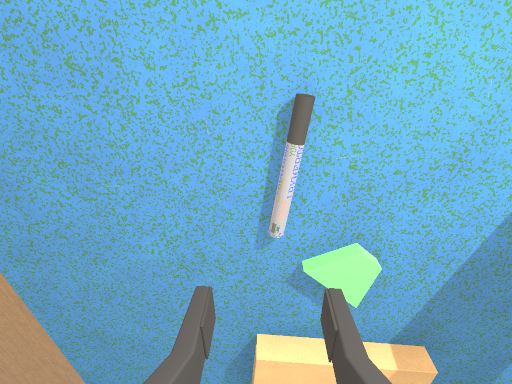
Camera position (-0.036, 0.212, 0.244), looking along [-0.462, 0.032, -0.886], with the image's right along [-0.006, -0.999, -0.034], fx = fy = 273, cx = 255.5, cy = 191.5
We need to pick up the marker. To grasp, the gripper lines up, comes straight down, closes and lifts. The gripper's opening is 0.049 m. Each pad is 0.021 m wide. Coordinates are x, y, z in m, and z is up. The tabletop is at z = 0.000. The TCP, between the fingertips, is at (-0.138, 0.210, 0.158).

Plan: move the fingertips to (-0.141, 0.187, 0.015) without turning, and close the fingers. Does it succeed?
No.
